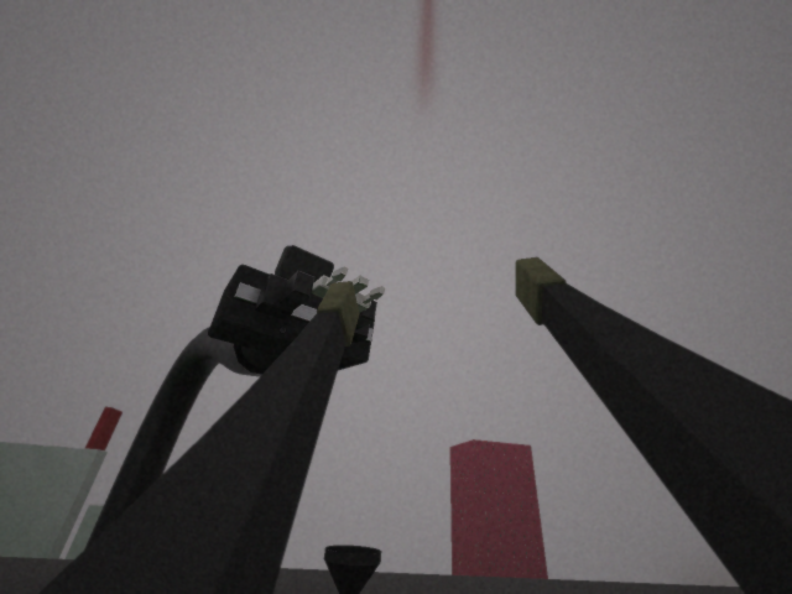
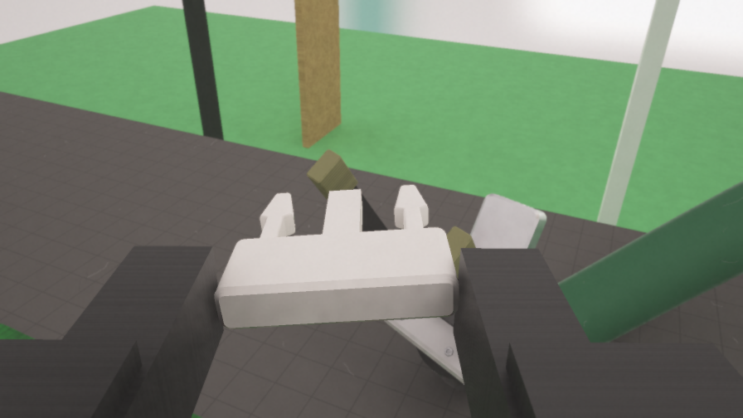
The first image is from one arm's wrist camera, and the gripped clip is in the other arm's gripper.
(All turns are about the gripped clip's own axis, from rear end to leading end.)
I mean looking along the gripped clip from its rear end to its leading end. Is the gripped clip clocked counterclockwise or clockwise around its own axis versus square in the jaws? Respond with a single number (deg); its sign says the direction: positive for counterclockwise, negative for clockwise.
4

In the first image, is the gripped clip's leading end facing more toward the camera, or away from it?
toward

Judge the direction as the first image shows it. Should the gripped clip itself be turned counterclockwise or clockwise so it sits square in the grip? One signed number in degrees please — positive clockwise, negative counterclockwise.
-4
